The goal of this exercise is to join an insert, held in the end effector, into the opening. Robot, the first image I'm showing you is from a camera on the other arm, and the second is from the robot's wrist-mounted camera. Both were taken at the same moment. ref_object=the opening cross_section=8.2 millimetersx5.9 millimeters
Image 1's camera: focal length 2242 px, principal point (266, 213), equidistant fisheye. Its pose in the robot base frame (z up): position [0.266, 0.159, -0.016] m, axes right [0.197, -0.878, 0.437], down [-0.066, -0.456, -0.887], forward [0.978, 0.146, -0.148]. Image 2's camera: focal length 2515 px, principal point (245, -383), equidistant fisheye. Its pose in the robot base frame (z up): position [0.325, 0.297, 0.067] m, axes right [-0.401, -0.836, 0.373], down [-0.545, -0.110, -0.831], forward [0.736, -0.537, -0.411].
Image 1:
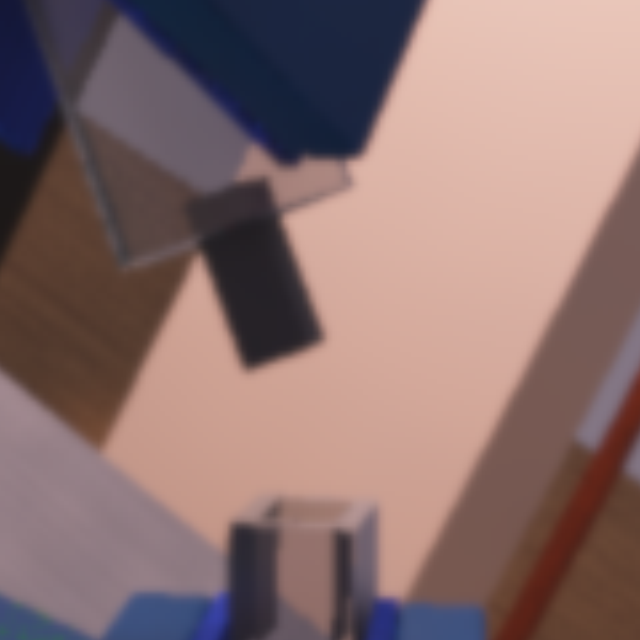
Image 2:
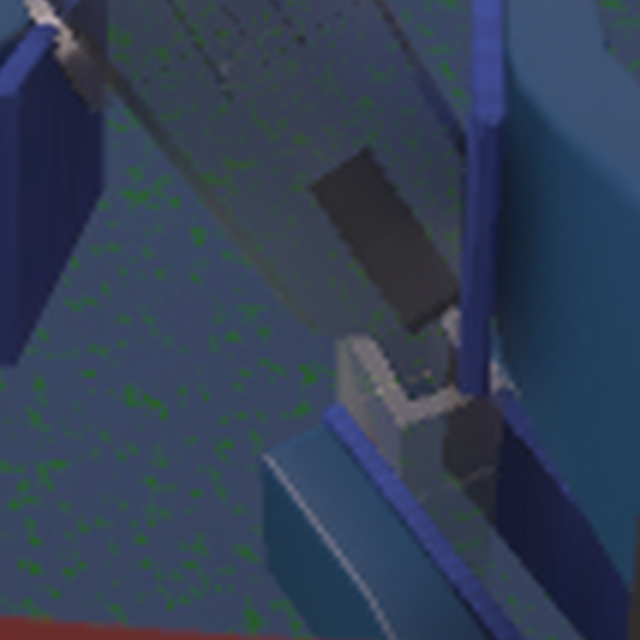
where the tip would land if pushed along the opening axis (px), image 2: (414, 375)

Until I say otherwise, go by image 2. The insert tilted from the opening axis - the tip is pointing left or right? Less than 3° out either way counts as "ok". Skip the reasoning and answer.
right

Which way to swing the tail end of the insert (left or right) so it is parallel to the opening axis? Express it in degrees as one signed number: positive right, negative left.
+20

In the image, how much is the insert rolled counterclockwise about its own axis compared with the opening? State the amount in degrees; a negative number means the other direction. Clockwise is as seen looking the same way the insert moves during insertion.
+2
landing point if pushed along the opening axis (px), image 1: (283, 514)
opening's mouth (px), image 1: (306, 510)

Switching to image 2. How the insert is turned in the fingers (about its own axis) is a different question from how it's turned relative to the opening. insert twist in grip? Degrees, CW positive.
-32°

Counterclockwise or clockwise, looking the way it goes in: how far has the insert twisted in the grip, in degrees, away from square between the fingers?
counterclockwise, 32 degrees
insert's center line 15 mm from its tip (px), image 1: (218, 170)

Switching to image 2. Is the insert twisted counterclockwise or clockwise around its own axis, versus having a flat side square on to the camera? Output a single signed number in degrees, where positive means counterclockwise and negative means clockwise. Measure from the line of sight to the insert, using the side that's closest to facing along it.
-1
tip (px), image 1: (286, 356)
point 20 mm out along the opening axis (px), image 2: (429, 199)
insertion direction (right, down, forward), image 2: [0.02, 0.80, 0.60]

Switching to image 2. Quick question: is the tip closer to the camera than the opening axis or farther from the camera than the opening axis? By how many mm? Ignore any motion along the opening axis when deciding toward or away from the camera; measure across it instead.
2.2 mm closer

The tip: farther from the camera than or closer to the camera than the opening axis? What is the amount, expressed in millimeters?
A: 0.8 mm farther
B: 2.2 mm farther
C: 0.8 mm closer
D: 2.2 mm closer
D
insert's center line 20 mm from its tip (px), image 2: (329, 155)

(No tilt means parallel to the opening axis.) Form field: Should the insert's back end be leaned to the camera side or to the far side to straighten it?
The back end should be leaned 9° to the far side.

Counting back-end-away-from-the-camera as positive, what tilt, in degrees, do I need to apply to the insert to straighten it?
9 degrees
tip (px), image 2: (419, 284)
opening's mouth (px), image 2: (421, 353)

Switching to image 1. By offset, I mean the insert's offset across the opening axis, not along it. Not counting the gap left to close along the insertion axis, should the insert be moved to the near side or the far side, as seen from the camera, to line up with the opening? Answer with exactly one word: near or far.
far

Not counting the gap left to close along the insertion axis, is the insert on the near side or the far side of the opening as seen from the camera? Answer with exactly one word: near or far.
near
